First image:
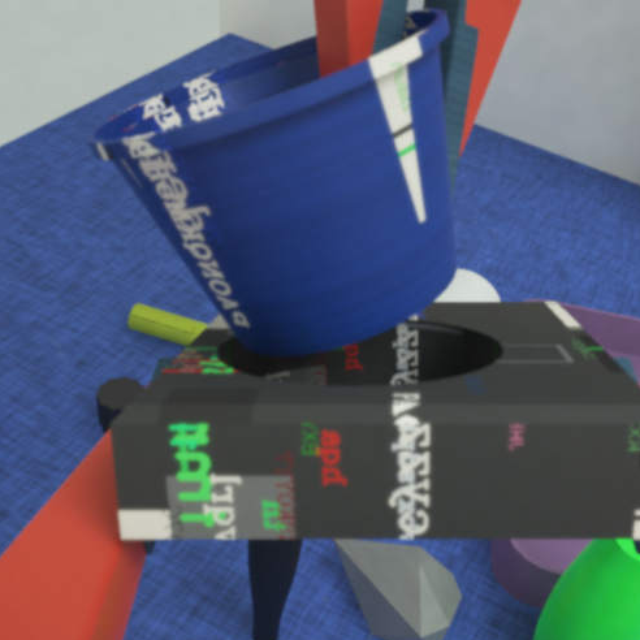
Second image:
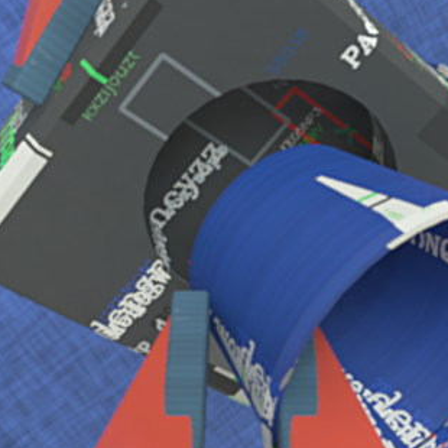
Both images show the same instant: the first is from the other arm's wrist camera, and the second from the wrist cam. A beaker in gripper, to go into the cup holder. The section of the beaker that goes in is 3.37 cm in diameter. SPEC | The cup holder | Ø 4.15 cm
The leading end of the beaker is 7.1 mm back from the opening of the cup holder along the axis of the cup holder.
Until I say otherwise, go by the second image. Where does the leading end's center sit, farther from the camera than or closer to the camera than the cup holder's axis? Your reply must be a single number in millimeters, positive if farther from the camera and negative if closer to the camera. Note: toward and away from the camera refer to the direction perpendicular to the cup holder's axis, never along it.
+3

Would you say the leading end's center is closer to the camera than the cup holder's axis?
no

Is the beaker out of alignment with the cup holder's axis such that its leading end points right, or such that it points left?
left

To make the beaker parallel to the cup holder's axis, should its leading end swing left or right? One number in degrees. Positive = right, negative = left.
+20

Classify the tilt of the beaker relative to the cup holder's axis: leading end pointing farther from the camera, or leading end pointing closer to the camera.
closer

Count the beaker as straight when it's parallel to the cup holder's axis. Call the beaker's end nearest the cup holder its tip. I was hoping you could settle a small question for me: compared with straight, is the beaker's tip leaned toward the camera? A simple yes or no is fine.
Yes
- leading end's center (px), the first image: (346, 295)
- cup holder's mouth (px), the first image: (360, 346)
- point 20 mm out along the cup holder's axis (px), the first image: (359, 206)
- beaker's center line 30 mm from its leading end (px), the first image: (271, 91)
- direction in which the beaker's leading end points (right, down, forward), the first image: [0.29, 0.83, 0.48]
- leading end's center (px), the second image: (282, 243)
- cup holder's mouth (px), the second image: (273, 201)
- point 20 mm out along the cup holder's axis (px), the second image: (303, 274)
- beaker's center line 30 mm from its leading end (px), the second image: (406, 352)
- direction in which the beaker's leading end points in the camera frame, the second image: [-0.56, -0.55, 0.62]
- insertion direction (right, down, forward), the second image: [-0.22, -0.62, 0.75]
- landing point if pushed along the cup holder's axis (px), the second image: (272, 219)
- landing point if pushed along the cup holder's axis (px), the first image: (346, 342)

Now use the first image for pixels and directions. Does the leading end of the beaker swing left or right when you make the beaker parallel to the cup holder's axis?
left

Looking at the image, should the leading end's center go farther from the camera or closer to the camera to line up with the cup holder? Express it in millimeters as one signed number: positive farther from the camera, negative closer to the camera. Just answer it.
-3
